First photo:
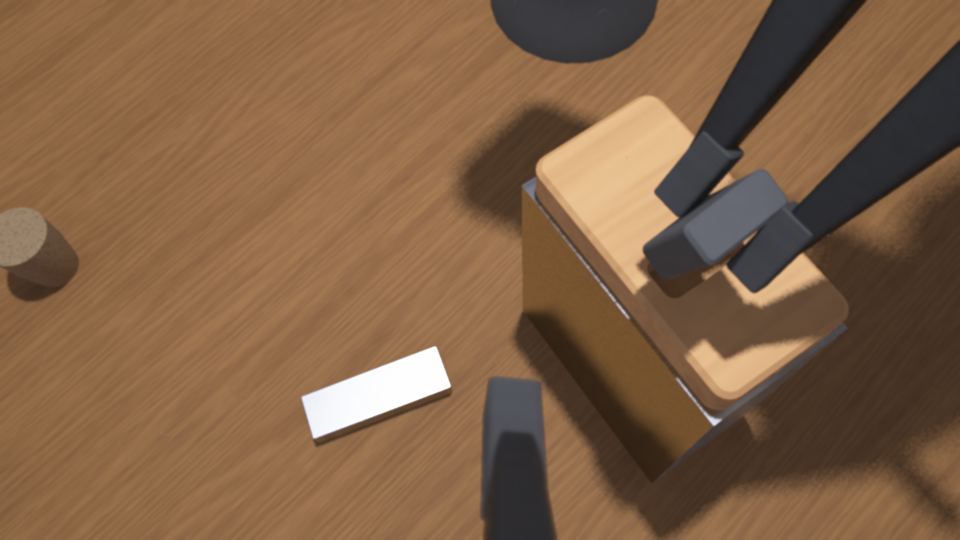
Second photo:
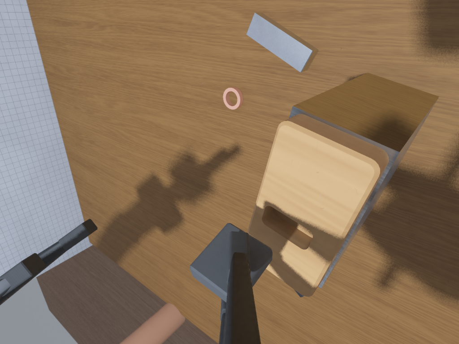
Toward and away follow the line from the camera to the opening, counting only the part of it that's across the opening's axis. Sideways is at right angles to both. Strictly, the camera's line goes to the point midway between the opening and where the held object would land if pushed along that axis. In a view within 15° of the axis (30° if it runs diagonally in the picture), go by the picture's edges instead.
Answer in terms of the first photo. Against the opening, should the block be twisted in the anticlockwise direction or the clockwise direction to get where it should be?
clockwise
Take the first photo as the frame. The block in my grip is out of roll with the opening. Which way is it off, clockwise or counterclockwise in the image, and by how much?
Counterclockwise, by 4°.
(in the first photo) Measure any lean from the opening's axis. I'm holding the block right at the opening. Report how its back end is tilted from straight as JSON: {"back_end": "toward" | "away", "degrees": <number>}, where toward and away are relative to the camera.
{"back_end": "toward", "degrees": 7}
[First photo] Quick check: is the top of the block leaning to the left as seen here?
No.
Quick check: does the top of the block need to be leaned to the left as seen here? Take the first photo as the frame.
Yes.
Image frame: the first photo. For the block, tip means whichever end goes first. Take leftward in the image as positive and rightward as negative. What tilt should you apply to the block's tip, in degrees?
-17°
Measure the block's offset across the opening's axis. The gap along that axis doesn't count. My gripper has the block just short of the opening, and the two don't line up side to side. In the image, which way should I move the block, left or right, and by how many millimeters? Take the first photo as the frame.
Right, 4 mm
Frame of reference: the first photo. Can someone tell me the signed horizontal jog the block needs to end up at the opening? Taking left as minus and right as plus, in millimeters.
+4 mm
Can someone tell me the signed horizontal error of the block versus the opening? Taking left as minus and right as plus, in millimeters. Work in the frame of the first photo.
-4 mm
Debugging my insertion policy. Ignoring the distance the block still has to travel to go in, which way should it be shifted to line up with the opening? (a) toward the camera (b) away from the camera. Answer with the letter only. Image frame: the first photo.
b
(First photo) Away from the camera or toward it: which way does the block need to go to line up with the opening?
away
